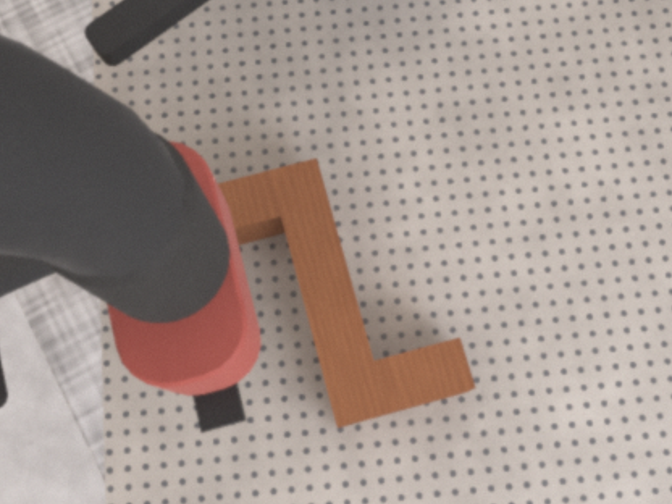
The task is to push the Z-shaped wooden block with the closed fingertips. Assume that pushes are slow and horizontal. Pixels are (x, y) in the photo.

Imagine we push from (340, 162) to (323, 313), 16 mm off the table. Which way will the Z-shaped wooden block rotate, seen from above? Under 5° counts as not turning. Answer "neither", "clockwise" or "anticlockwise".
anticlockwise
